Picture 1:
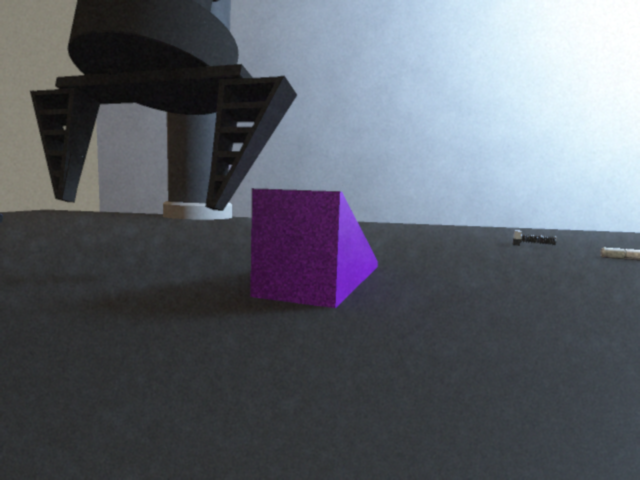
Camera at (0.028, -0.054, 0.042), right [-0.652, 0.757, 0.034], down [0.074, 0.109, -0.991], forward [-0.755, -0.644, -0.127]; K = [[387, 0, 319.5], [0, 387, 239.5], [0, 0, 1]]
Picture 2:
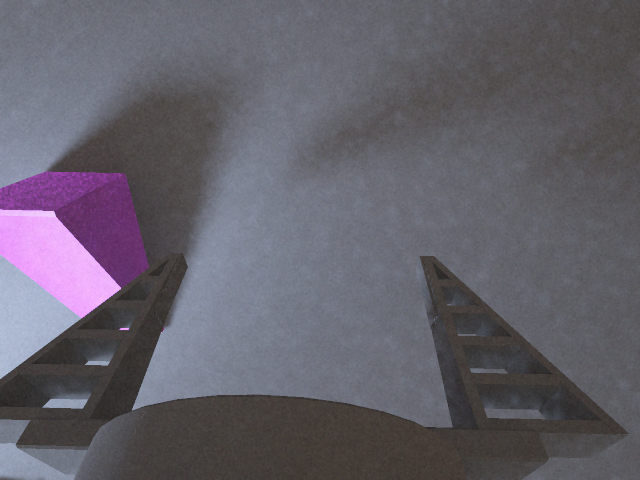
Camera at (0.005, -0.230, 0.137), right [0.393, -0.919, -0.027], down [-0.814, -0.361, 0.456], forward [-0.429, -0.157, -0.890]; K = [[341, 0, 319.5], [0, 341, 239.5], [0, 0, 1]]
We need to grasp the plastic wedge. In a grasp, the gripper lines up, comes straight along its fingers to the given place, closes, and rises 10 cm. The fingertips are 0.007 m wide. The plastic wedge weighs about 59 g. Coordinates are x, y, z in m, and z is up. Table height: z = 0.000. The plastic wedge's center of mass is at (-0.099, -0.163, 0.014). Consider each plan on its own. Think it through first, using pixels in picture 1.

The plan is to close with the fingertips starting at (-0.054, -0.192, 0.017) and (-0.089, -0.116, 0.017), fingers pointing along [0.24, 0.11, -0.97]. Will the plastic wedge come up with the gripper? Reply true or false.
Open fingertips: (190, 248) and (405, 266)
Their height above the table: 0.017 m
Way in: clear.
The fingers overlap it by 0.024 m from their tips.
Width at the pads: 0.034 m
Once gripped, the pads press on it head-on.
Weight: about 59 g
Center of mass: (318, 253)
The pads can hold that.
Answer: true

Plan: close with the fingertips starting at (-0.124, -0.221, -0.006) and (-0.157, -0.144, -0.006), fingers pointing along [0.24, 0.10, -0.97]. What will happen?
Open fingertips: (271, 269) and (417, 283)
Their height above the table: -0.006 m
Way in: a finger hits the table at (274, 259).
Answer: A finger hits the table on the way in.
